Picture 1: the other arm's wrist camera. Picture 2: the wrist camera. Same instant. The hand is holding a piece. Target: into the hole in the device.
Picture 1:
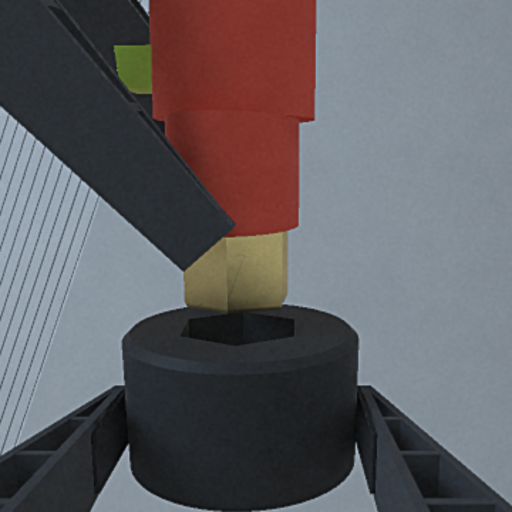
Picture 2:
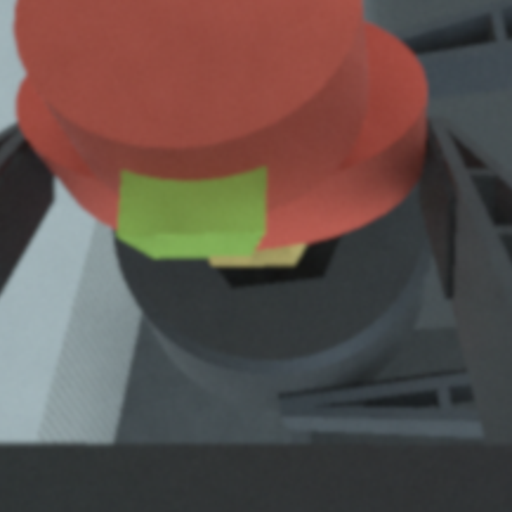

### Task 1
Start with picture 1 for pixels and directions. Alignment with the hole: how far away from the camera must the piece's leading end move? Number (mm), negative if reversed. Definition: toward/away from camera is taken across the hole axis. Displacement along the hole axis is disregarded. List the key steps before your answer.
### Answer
Picture 1: tip at (237, 303), hole at (239, 327)
Picture 2: tip at (256, 200), hole at (270, 207)
Let g be the gap along the axis, d the offset away from picture 1's camera, and s the offset to the right in picture 1
s ≈ -0.3 mm
In picture 1 it looks 6.1 mm out along the axis: 0.96 g + 0.27 d = 6.1
In picture 2 it looks -2.1 mm across the axis (right is positive): -1.0 d + 0.02 s = -2.1
Solving: g = 5.8 mm, d = 2.1 mm
=> -2.1
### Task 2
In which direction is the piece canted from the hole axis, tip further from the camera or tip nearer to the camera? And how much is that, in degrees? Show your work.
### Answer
If it were straight, the piece would be seen about 76° from end-on
It's seen about 79° from end-on
Its back end leans 79 - 76 = 3° further from the camera, so its tip points nearer to the camera
=> Nearer, 3 degrees
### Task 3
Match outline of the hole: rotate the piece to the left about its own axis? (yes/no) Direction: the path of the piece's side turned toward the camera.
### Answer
No
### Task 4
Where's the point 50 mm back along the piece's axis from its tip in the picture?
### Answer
(234, 91)
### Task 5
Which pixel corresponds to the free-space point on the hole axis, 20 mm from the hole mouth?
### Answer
(238, 247)
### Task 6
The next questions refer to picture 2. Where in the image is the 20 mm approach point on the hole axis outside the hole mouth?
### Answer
(262, 165)
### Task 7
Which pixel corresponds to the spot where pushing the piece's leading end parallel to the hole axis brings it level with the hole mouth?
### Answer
(258, 211)
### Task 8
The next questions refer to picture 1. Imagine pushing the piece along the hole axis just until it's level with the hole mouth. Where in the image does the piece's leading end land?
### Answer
(238, 325)
